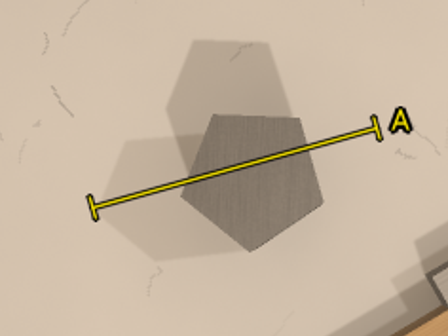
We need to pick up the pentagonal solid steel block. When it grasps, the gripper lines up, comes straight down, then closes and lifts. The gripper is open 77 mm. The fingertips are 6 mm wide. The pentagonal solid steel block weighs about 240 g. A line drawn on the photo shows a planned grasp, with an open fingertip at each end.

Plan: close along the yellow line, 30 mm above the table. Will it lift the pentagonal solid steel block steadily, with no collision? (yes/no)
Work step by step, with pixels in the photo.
Open fingertips: (92, 207) and (376, 128)
Way in: clear.
The fingers overlap it by 6 mm from their tips.
Width at the pads: 33 mm
Once gripped, the pads press on it about 20° from head-on.
Weight: about 240 g
Center of mass: (256, 180), 4 mm horizontally from the middle of where it's gripped
The pads can hold that.
Answer: yes
